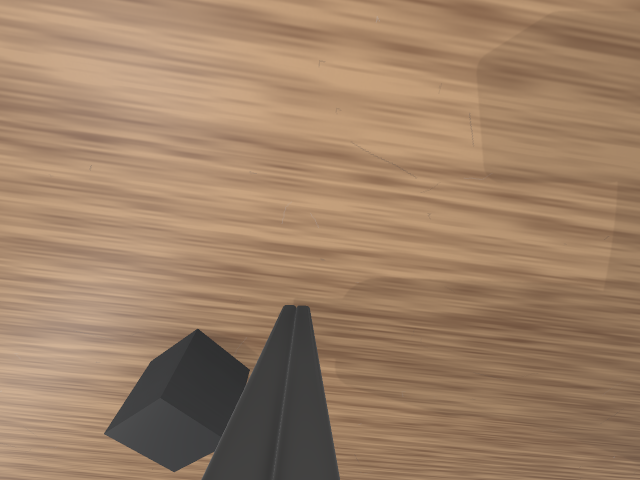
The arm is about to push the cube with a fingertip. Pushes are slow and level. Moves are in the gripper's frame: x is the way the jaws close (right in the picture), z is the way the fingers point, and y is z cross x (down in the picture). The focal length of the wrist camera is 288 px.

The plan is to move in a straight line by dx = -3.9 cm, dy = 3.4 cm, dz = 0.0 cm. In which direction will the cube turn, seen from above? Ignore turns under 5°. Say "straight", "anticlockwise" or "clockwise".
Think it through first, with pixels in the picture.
The push goes from [296, 310] to [212, 364].
In the picture, it goes mostly left.
The center of mass is at [186, 397]. Projected to the push's height, it's at [196, 374].
The push's line passes through the center of mass.
Pushing left, through the center of mass, slides it with almost no turn.
Answer: straight

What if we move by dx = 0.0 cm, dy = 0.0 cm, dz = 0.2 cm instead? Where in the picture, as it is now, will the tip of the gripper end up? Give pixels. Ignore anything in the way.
[296, 306]

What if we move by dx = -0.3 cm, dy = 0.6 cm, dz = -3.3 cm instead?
[280, 390]

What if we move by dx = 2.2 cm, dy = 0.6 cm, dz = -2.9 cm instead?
[353, 384]

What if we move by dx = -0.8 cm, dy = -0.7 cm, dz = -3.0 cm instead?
[264, 354]
